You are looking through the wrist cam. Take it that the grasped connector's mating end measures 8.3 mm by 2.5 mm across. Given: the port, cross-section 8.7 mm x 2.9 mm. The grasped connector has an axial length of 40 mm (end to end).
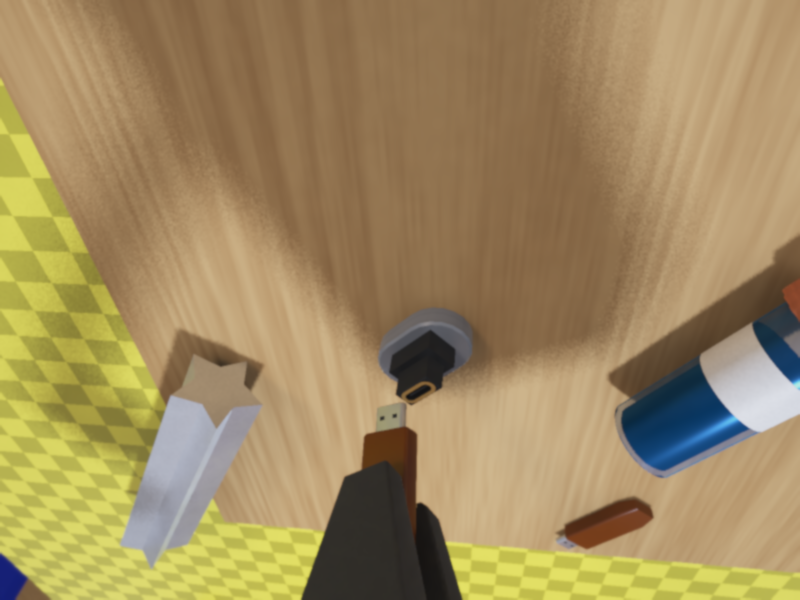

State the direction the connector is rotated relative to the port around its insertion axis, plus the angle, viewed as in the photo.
clockwise, 16°
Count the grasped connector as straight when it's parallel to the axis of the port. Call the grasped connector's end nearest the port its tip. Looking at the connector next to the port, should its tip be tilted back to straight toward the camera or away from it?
Its tip should be tilted back away from the camera.
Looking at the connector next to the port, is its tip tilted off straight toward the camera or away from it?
Its tip is tilted off toward the camera.
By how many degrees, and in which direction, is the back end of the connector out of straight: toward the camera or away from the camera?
15°, away from the camera
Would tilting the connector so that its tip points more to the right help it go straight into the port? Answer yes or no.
yes
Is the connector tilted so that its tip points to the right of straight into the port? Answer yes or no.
no
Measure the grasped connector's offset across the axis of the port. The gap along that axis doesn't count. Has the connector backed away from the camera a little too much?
No
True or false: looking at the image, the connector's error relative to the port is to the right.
False
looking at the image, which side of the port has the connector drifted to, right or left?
left
